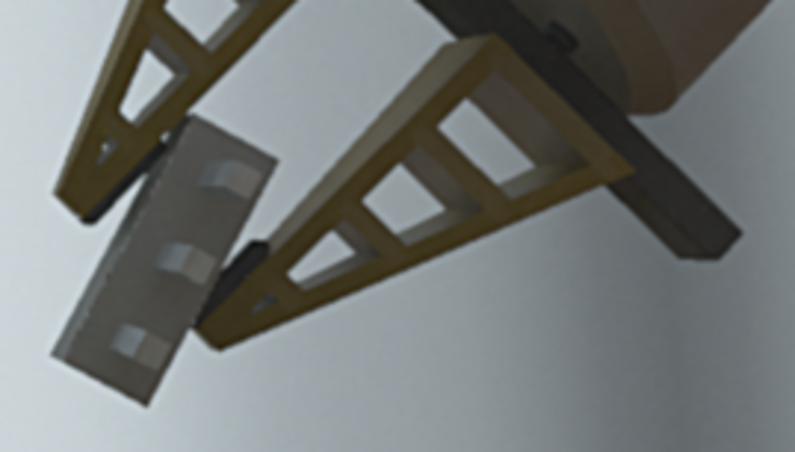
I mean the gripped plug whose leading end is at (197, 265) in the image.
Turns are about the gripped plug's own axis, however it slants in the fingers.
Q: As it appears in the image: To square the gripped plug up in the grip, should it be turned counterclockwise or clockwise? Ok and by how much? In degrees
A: Clockwise, 16°

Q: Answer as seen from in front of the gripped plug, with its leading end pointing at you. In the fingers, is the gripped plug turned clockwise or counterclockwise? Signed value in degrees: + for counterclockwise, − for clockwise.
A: +16

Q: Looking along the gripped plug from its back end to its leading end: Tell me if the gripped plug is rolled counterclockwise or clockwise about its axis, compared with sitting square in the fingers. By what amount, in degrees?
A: Clockwise, 16°

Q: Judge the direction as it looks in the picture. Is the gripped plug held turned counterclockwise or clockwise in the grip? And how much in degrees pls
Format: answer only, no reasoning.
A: Counterclockwise, 16°
